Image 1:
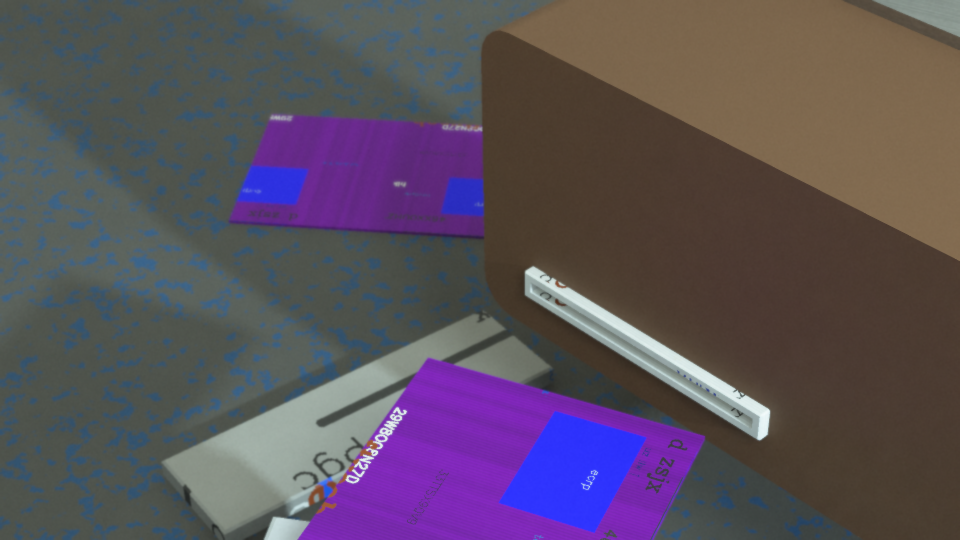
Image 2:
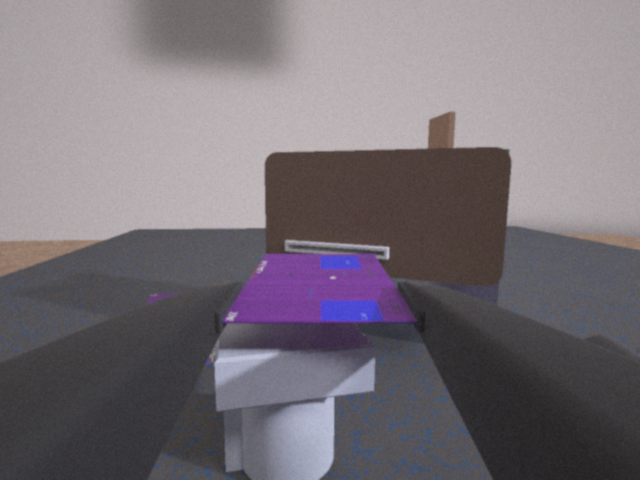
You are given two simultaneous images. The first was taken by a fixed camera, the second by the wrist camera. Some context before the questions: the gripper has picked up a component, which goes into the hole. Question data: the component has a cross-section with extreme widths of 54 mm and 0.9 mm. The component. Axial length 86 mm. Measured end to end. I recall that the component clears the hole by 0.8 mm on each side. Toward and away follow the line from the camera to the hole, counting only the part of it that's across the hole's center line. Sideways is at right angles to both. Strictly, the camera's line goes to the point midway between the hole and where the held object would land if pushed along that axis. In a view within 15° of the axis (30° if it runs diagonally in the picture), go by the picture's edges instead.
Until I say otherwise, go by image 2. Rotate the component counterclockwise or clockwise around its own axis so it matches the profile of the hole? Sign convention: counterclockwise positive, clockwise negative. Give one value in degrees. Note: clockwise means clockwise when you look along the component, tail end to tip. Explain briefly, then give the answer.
Across its tip, its midline runs from [268, 254] to [371, 254]
Matched to the hole, that would run from [268, 254] to [371, 254]
So it's rolled about 0°
Final answer: 0
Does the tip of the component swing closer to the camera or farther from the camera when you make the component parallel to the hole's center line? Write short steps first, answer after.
Tip at [320, 254]
50 mm back along its center line: [320, 284]
If it were straight, that would be at [271, 278]
The difference has a component of 36.7 px closer to the camera
At about 2.35 px/mm, that's 36.7 / 2.35 = 15.6 mm
Its tail end leans asin(15.6 / 50) = 18° that way, so its tip points farther from the camera
Final answer: closer
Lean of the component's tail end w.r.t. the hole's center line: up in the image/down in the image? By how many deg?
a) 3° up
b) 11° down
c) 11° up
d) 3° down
b
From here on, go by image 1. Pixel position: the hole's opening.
[635, 352]
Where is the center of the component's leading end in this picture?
[562, 396]
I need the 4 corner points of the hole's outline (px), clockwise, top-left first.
[530, 282], [752, 418], [751, 429], [530, 292]
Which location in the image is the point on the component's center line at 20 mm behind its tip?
[518, 469]
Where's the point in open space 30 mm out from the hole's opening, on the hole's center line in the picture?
[521, 429]
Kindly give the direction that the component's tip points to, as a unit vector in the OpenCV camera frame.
[0.42, -0.58, 0.70]
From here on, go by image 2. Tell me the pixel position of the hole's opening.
[333, 249]
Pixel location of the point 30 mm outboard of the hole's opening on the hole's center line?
[312, 260]
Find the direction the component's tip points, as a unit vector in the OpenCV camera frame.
[0.00, -0.18, 0.98]
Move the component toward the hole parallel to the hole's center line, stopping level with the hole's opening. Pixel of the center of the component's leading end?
[332, 248]
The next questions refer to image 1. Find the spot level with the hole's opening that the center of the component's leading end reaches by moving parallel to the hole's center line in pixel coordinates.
[634, 348]
